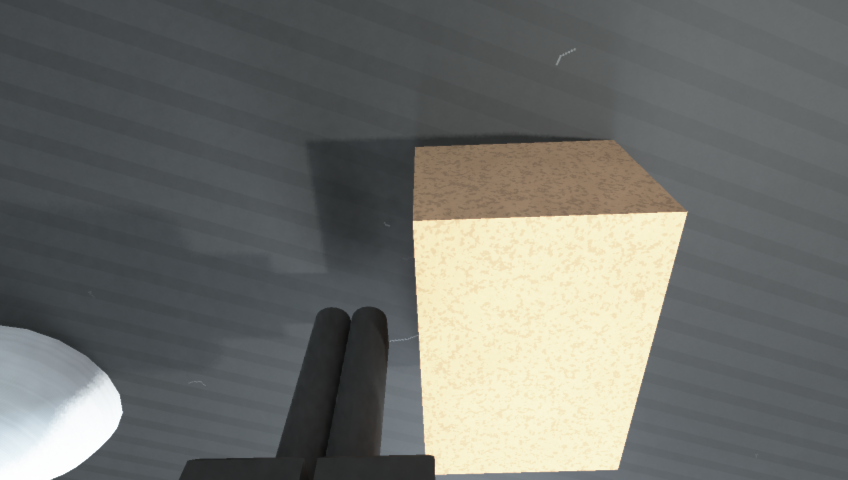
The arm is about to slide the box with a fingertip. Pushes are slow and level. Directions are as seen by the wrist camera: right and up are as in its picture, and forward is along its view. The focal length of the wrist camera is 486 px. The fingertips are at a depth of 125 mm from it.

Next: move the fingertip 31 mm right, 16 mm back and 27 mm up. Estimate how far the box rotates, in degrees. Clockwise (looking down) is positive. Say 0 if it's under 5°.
28
